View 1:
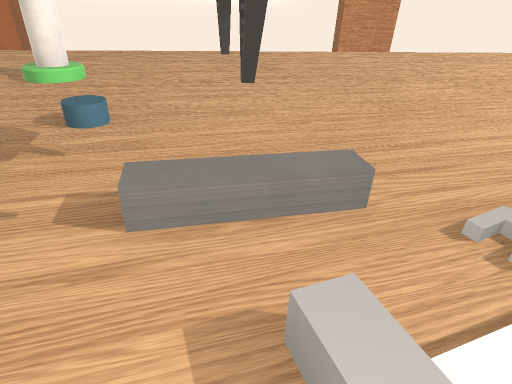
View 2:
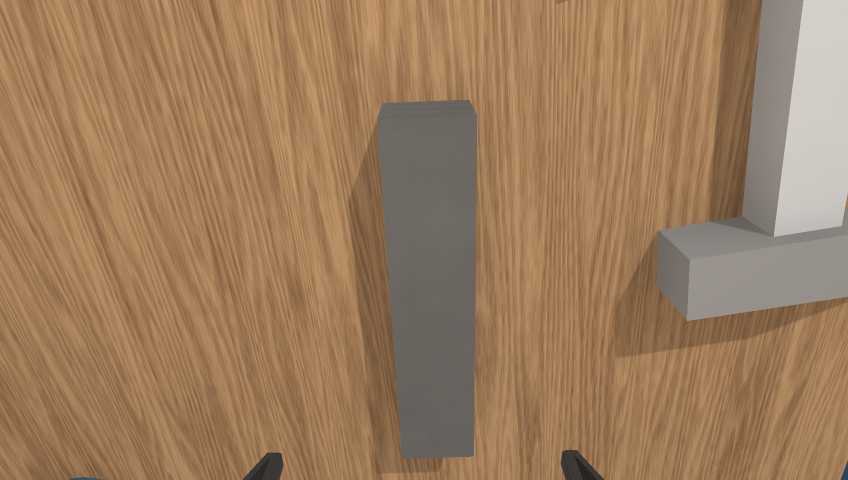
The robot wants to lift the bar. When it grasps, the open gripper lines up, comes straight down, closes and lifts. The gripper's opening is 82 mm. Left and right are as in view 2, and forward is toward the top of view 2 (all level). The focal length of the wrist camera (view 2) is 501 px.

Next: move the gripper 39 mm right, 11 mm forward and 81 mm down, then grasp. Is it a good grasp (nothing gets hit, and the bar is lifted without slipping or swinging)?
No.

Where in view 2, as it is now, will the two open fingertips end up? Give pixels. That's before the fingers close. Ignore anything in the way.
(416, 286) and (605, 285)

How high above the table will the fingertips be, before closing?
7 mm
